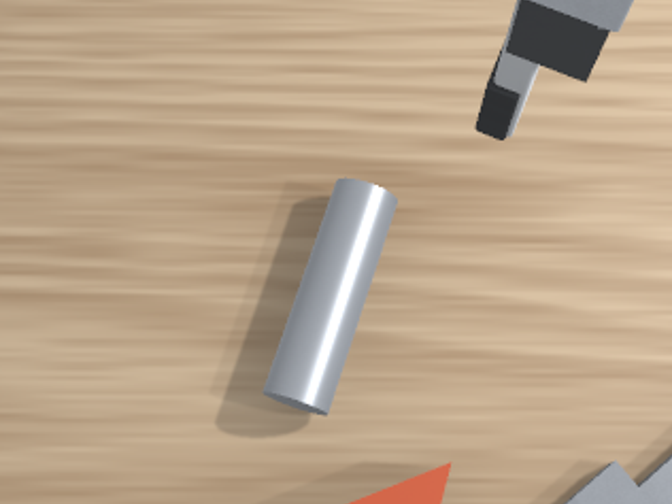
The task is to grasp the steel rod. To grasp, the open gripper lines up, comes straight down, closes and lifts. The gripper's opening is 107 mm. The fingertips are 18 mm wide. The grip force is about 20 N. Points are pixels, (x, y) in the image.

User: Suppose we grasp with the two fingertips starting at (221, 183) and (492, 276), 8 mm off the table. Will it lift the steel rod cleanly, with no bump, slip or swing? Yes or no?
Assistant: Yes
